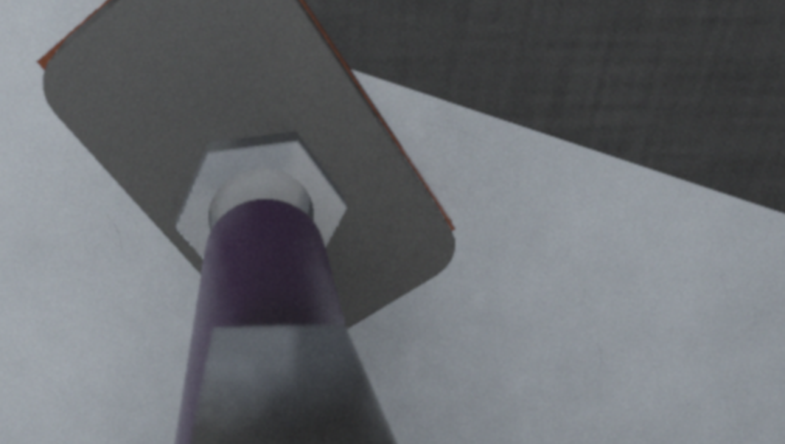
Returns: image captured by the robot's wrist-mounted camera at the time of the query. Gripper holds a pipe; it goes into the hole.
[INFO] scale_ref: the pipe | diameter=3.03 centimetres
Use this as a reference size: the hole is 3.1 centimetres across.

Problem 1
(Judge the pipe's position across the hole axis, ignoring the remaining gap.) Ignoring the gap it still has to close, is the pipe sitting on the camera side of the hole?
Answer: Yes
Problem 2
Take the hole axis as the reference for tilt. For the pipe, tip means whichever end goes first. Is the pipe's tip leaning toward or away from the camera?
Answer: It's leaning away from the camera.
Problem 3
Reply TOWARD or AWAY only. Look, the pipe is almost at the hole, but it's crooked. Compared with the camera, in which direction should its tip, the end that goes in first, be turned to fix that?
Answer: TOWARD
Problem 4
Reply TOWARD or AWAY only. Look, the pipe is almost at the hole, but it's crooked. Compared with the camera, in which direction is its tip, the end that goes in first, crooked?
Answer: AWAY
